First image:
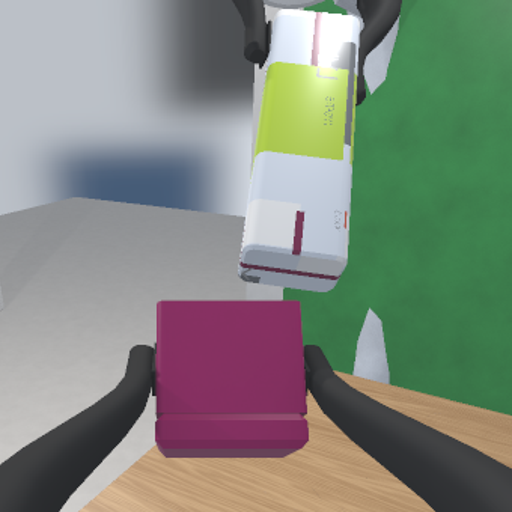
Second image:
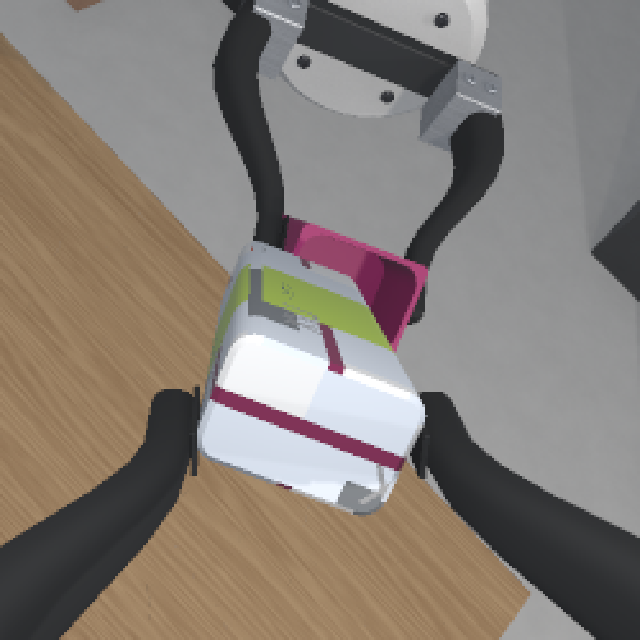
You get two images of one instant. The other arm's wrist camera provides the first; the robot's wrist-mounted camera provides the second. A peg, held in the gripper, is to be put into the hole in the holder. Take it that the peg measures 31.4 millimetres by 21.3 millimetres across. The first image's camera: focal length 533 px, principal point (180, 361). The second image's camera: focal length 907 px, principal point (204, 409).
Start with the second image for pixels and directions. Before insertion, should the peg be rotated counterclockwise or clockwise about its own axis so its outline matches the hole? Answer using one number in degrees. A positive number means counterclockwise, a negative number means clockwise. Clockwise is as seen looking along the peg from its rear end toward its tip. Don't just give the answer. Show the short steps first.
Across its tip, its midline runs from (235, 276) to (340, 317)
Matched to the hole, that would run from (234, 276) to (340, 316)
So it's rolled about 0°
=> 0
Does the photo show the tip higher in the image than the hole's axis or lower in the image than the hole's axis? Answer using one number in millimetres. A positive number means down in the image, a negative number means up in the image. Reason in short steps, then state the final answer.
Tip at (287, 296), hole at (349, 293)
Gap along the axis ≈ 17.4 mm
Pushed straight in, it lands at (274, 286)
Its miss has a component of 8.5 px up in the image
Scale that way ≈ 3.58 px/mm
Offset = 8.5 / 3.58 = 2.4 mm
=> -2.4
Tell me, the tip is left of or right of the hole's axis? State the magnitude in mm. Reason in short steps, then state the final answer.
Tip at (287, 296), hole at (349, 293)
Gap along the axis ≈ 17.4 mm
Pushed straight in, it lands at (274, 286)
Its miss has a component of 75.2 px left
Scale that way ≈ 3.51 px/mm
Offset = 75.2 / 3.51 = 21.4 mm
=> Left, 21.4 mm
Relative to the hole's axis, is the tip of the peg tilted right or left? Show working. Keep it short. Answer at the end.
Tip at (287, 296)
50 mm back along its center line: (295, 343)
If it were straight, that would be at (339, 334)
The difference has a component of 42.9 px left
At about 4.73 px/mm, that's 42.9 / 4.73 = 9.1 mm
Its rear end leans asin(9.1 / 50) = 10° that way, so its tip points right
=> Right
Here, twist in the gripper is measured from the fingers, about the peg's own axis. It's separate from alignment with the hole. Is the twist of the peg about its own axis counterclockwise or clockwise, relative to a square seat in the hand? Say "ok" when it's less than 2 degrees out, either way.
Clockwise
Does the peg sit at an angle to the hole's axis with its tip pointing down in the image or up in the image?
Up
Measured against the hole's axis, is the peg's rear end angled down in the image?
Yes
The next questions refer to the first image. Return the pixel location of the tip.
(289, 271)
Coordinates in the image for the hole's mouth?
(224, 318)
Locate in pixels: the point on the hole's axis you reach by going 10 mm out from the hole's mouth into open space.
(224, 287)
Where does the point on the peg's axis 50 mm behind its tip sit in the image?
(301, 146)
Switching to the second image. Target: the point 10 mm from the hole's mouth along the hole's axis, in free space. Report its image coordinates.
(359, 299)
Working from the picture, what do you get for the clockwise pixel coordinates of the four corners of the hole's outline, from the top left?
(308, 228), (423, 271), (388, 356), (274, 316)
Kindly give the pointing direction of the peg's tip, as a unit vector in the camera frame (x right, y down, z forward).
[0.06, -0.31, 0.95]
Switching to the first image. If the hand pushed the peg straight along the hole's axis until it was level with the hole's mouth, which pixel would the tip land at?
(292, 324)
